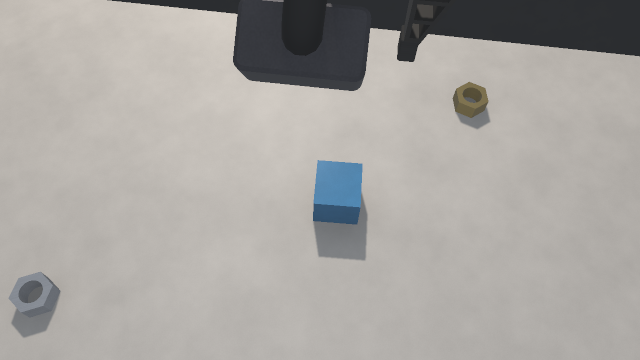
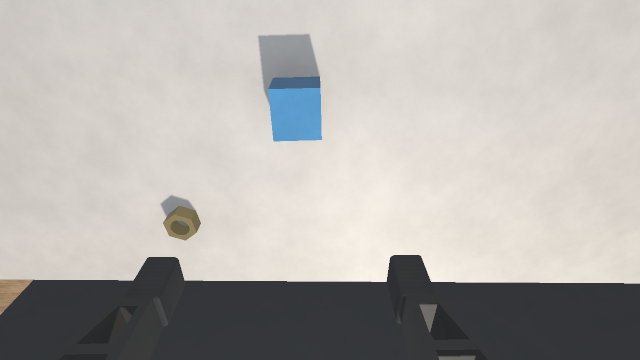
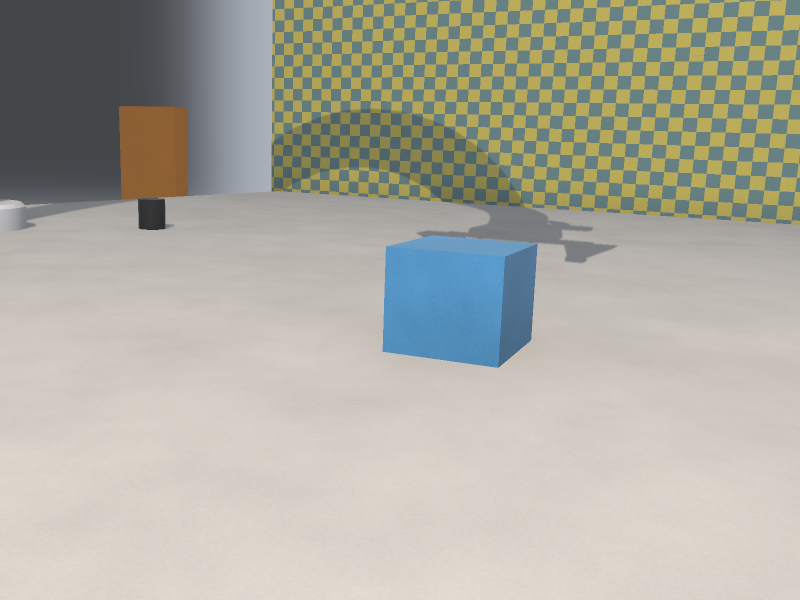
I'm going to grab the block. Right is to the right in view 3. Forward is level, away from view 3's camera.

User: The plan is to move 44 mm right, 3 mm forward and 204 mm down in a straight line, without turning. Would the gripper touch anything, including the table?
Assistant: No
